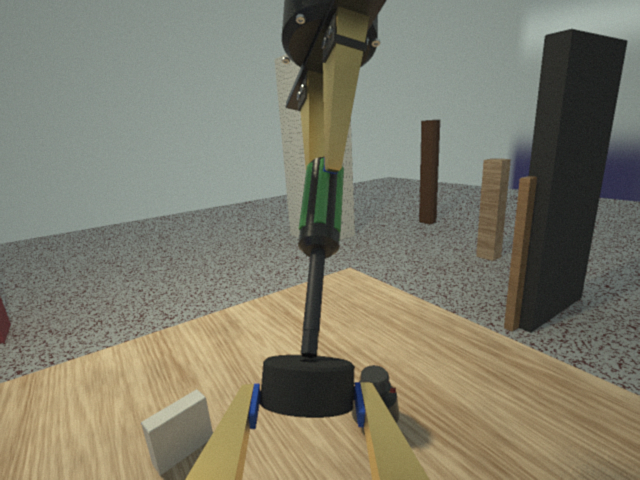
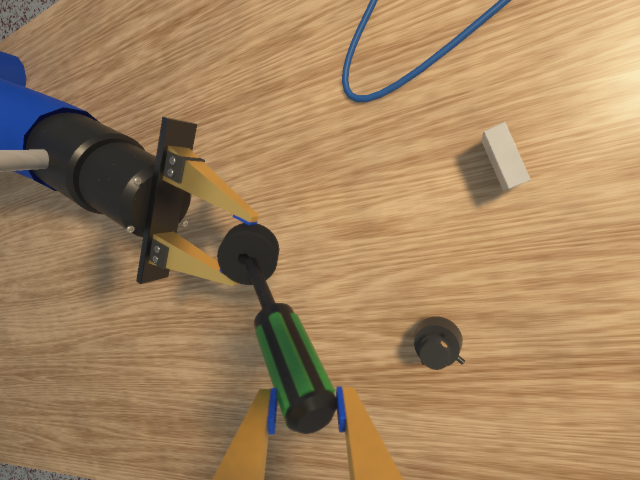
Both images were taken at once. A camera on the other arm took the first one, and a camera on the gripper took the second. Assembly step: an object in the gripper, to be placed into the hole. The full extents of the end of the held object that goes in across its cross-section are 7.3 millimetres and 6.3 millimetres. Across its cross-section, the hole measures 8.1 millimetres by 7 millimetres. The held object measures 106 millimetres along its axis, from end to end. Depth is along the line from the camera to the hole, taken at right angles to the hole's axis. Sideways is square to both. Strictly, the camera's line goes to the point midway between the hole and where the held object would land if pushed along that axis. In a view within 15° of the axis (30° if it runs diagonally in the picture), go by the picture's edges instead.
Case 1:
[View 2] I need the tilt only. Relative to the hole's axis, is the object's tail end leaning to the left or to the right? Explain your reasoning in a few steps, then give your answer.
Leading end at [250, 261]
50 mm back along its center line: [273, 316]
If it were straight, that would be at [234, 308]
The difference has a component of 39.5 px to the right
At about 2.12 px/mm, that's 39.5 / 2.12 = 18.6 mm
Its tail end leans asin(18.6 / 50) = 22° that way, so its leading end points to the left
=> Right
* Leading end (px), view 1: [308, 356]
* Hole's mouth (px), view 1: [309, 361]
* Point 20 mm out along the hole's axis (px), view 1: [312, 308]
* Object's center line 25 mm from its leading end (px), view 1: [313, 298]
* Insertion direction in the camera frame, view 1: [-0.05, 0.98, -0.20]
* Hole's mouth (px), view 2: [244, 259]
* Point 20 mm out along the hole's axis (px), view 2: [237, 275]
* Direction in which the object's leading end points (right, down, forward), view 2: [-0.37, -0.49, 0.79]
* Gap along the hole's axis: 1.3 mm
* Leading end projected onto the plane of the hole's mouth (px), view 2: [251, 260]
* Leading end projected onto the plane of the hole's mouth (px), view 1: [308, 359]
